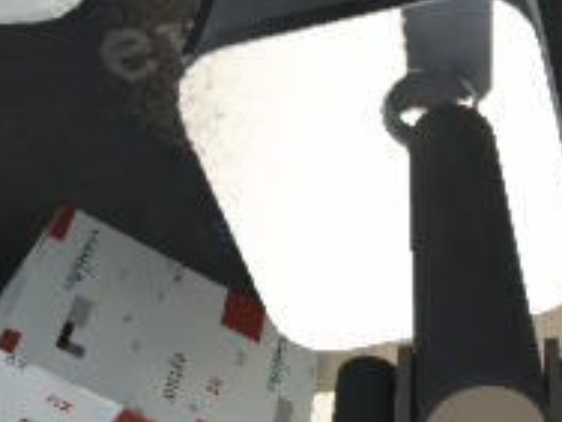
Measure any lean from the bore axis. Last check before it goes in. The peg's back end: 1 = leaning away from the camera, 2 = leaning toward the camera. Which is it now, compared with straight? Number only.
2
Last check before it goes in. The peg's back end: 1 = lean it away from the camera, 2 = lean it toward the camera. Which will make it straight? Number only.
1
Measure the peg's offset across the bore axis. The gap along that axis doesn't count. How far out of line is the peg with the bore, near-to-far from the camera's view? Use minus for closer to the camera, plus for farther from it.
+2.1 mm
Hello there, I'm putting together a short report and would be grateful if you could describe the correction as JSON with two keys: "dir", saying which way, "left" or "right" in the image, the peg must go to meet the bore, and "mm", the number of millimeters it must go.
{"dir": "left", "mm": 3.9}
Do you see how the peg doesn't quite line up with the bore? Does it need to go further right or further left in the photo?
It needs to go further left.
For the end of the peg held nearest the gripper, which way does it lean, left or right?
right
